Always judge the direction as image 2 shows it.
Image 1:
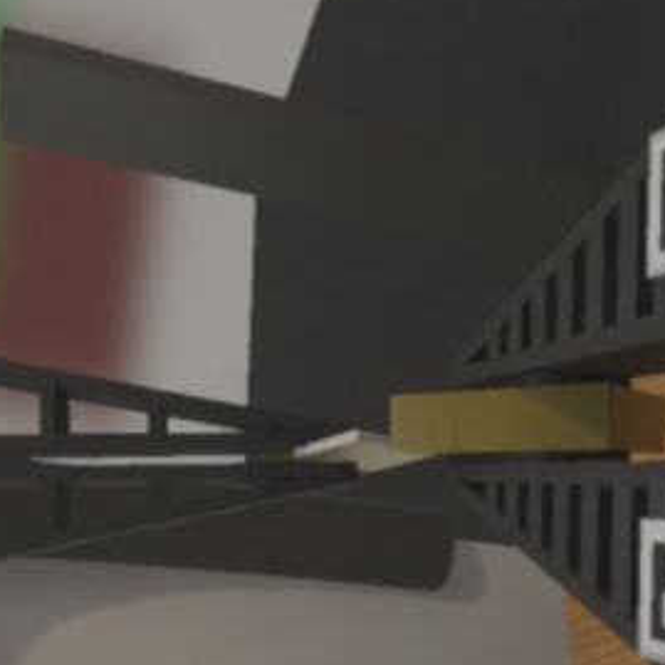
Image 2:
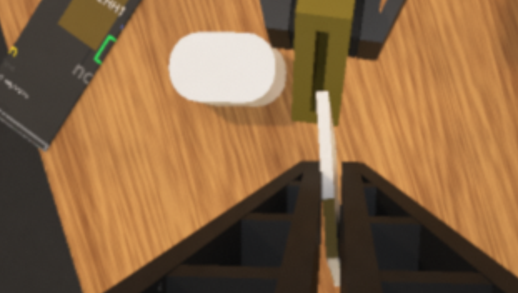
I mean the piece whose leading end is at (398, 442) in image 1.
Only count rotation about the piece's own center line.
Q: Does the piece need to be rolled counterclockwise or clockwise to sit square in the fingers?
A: clockwise
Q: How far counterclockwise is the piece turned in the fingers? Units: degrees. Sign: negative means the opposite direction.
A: 4.3
